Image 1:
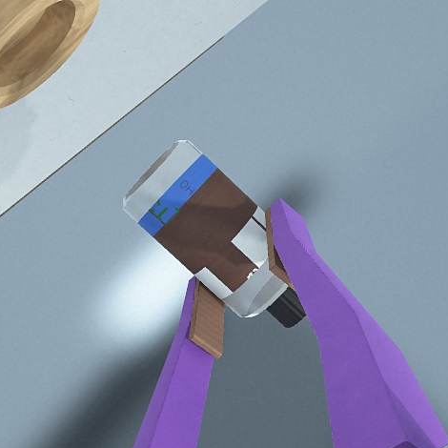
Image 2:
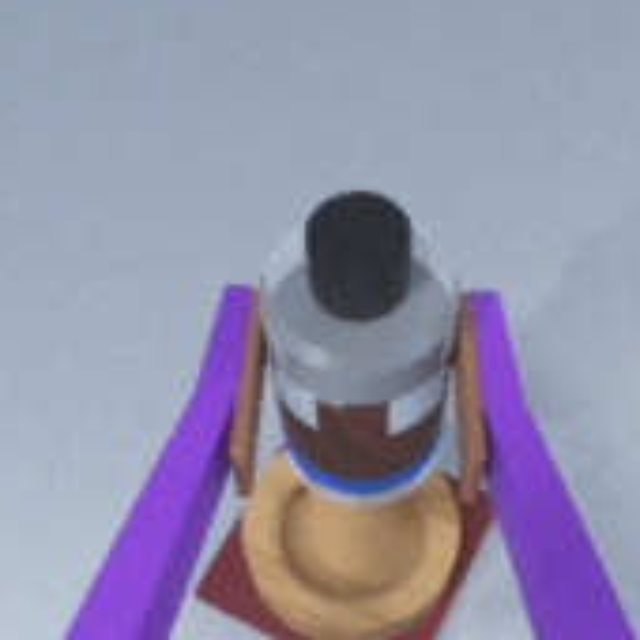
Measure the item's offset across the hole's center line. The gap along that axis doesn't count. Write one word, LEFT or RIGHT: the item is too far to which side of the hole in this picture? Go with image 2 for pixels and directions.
RIGHT

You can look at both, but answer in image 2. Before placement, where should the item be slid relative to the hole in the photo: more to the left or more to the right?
It should be slid more to the left.
